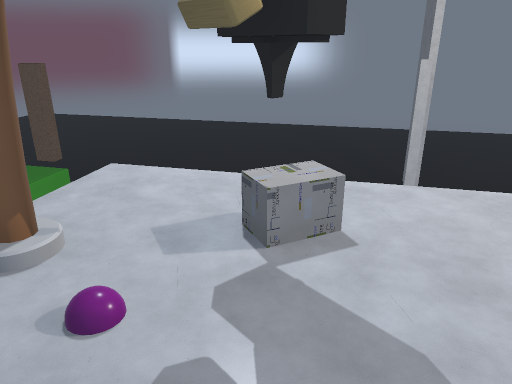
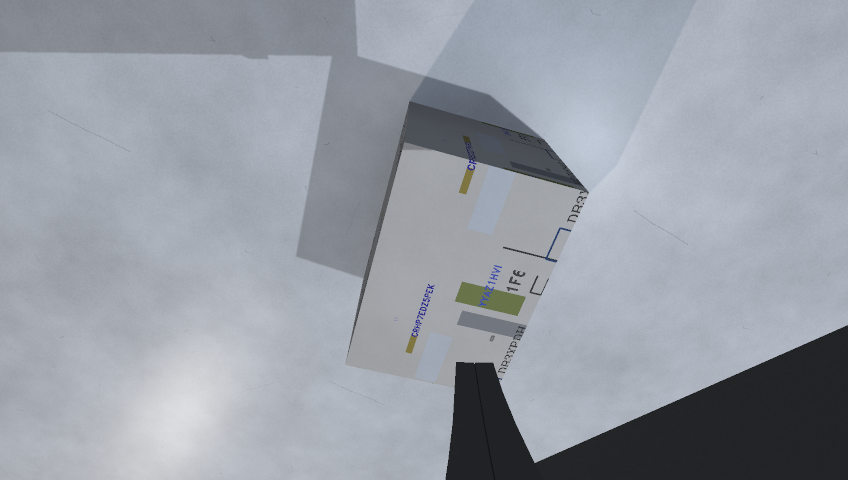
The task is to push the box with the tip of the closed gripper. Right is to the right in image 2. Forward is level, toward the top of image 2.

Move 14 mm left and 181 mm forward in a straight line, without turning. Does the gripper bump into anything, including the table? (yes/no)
no
